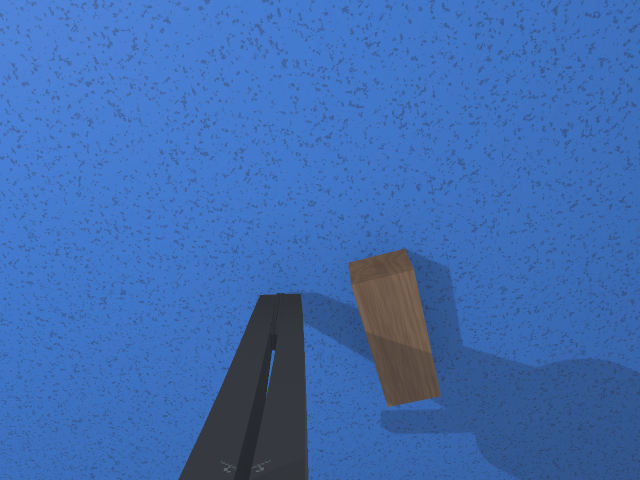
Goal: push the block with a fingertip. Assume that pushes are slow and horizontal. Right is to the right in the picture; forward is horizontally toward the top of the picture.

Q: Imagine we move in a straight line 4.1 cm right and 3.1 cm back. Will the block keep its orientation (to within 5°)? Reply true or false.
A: false

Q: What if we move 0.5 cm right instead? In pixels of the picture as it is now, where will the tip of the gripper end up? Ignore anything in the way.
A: (293, 300)

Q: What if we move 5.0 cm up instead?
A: (265, 407)

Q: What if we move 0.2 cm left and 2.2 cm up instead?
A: (271, 338)

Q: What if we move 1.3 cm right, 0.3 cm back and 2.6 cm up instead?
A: (314, 352)

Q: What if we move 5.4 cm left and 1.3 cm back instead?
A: (146, 327)
